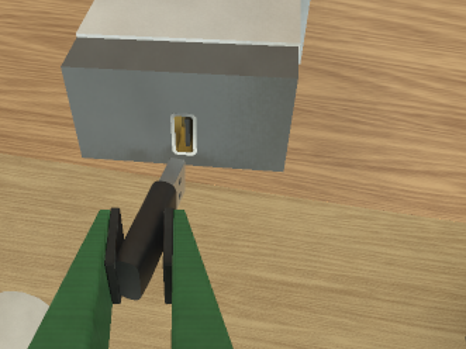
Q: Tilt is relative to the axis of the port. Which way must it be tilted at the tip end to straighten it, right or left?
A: left
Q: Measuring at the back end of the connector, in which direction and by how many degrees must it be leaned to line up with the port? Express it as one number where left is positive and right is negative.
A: -9°
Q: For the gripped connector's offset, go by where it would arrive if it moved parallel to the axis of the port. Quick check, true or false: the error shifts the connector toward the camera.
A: False
